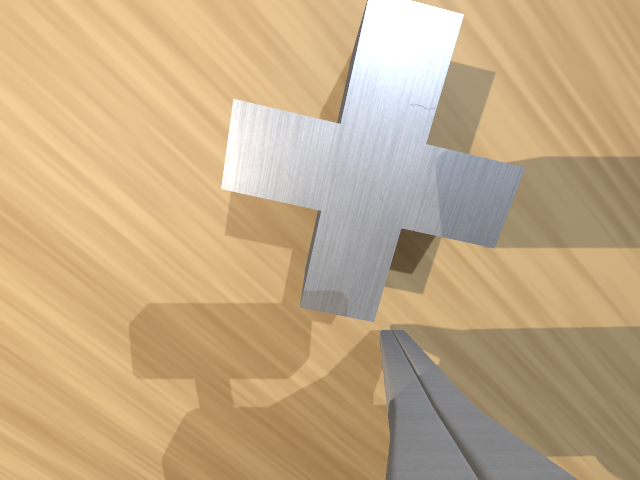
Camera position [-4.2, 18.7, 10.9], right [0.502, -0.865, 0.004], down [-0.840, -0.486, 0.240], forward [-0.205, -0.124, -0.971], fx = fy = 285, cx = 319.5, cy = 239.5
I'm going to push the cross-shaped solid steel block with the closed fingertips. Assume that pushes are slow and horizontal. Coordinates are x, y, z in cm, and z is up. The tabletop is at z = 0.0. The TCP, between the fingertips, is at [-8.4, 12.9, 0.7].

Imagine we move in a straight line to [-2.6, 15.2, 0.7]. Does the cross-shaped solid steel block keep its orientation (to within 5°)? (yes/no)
no

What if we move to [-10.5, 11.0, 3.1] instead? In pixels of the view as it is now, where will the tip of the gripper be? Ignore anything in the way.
[419, 447]

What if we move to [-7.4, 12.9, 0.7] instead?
[404, 315]
